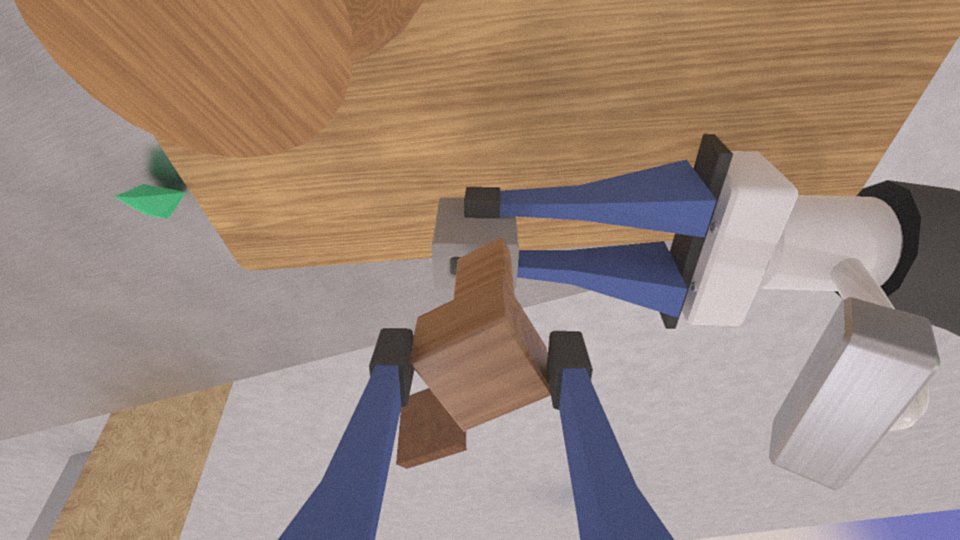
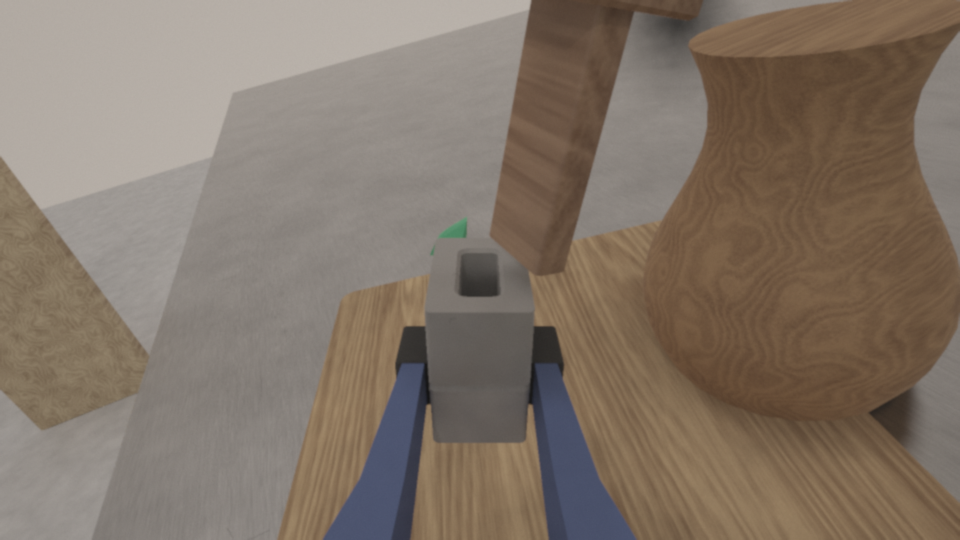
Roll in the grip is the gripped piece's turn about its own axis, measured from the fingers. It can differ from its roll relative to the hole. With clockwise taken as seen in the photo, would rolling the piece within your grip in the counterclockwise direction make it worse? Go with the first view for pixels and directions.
Yes
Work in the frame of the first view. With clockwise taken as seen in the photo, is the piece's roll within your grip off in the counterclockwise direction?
Yes
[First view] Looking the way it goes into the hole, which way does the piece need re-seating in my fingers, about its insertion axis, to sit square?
Clockwise
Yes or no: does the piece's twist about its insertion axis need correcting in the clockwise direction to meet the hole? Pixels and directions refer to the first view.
Yes
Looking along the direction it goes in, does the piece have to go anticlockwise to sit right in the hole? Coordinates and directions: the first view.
No
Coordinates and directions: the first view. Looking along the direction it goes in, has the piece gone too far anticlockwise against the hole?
Yes
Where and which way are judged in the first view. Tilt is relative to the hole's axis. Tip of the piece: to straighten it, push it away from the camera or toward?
Toward
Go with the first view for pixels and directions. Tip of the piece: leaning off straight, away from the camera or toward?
Away
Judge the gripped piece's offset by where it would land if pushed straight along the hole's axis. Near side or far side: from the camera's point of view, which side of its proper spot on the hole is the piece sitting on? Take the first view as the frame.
Near side
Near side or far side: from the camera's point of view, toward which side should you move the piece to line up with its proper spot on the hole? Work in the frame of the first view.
Far side
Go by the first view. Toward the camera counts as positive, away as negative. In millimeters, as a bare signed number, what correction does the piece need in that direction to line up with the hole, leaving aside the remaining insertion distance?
-11
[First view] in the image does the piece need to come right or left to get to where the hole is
left
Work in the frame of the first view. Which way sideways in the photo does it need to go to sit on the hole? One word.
left
